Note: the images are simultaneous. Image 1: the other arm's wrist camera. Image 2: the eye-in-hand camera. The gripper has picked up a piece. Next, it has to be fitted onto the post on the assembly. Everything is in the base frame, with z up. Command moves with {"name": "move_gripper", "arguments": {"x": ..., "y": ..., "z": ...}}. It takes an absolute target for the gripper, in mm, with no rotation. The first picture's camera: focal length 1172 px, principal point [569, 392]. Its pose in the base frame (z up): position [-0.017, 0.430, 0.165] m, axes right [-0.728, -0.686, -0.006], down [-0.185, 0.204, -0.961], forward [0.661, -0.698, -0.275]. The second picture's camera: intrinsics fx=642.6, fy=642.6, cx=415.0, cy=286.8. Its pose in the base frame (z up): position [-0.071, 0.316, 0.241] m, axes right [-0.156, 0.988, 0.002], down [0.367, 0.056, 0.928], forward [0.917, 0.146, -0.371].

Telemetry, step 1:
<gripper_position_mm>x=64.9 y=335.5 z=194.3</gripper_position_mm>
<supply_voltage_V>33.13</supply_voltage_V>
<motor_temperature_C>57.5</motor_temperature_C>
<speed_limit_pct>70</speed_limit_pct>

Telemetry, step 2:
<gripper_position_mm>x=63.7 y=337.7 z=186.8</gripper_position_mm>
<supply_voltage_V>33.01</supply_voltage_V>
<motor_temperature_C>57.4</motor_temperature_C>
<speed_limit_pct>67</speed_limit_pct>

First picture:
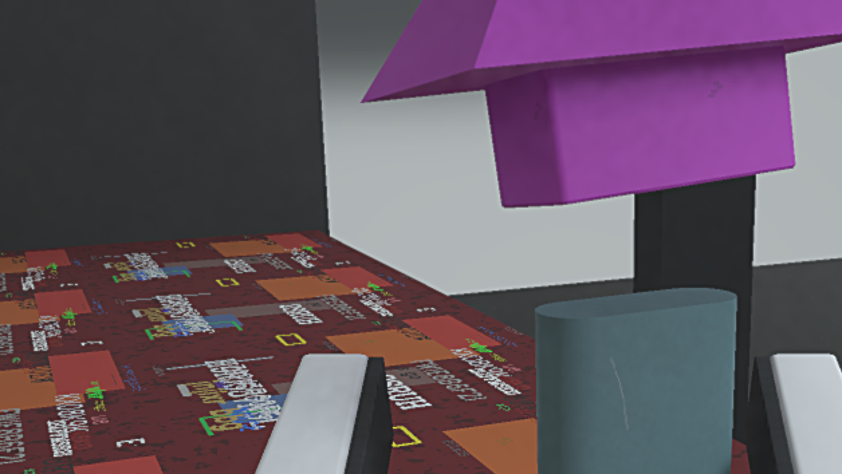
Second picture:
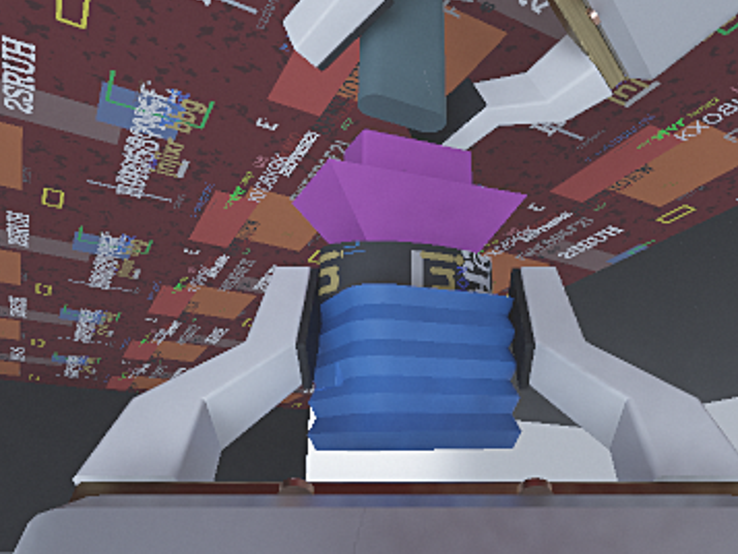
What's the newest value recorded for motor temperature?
57.4 C
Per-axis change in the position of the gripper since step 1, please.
x=-1.2 y=2.2 z=-7.5
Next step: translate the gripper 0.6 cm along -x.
{"name": "move_gripper", "arguments": {"x": 57.7, "y": 337.7, "z": 186.8}}
